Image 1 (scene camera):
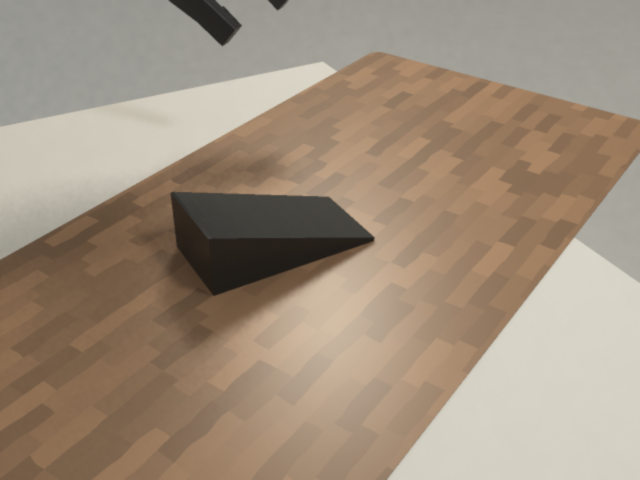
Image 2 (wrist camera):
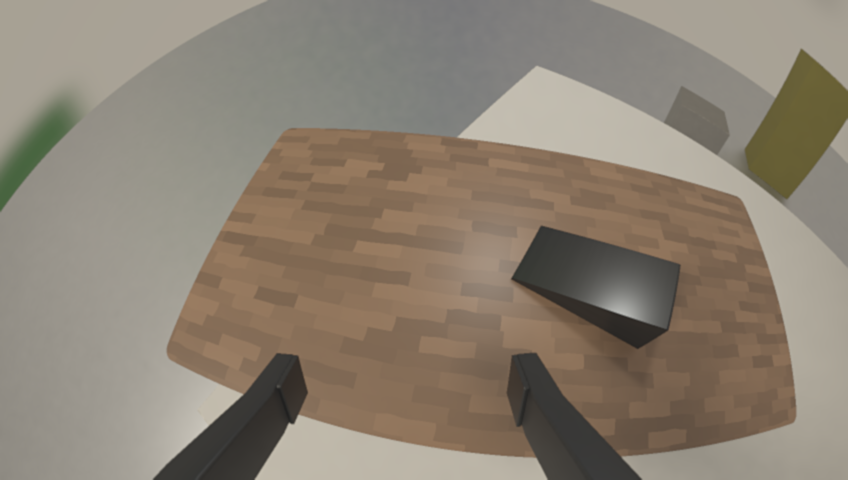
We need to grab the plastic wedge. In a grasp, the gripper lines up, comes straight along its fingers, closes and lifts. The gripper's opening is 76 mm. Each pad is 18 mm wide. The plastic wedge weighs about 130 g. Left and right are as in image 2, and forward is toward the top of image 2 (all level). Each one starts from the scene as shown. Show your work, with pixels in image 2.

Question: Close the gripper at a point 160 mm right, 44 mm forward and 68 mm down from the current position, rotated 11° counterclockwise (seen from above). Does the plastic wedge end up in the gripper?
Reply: Open fingertips: [606, 327] and [681, 297]
Their height above the table: 28 mm
Way in: clear.
The fingers overlap it by 22 mm from their tips.
They meet a corner or a slope.
That's too steep for friction to hold.
Answer: No.

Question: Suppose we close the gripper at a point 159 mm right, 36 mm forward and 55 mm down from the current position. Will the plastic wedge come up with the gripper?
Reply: Open fingertips: [614, 320] and [697, 307]
Their height above the table: 41 mm
Way in: clear.
The fingers overlap it by 8 mm from their tips.
They meet a corner or a slope.
That's too steep for friction to hold.
Answer: No.

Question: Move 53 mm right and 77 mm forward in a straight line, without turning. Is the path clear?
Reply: Path of the gripper's tip: [403, 378] to [518, 209]
Height above the table: 96 mm to 96 mm
Nothing is in the way.
Answer: Yes.

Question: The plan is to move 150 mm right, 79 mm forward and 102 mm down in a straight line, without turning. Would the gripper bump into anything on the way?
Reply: Path of the gripper's tip: [403, 378] to [604, 289]
Height above the table: 96 mm to -6 mm
After 118 mm, a finger hits the plastic wedge at [623, 314].
Answer: Yes
